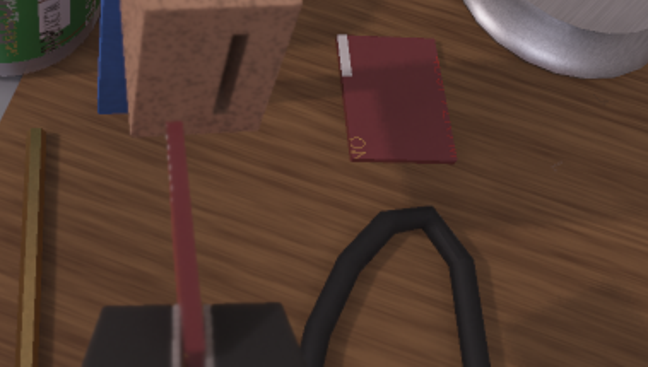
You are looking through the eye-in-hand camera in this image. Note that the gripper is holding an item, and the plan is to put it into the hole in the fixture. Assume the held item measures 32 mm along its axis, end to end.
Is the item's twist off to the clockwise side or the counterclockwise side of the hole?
counterclockwise
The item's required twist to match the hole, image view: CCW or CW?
CW
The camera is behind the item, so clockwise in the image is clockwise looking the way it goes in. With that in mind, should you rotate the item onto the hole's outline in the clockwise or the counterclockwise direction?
Rotate it in the clockwise direction.
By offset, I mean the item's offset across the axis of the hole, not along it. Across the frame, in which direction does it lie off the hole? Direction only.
left
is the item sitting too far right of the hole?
no
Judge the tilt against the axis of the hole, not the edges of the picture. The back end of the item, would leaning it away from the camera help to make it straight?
Yes
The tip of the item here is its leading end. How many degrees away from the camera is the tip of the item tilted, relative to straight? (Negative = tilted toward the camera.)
17.5°
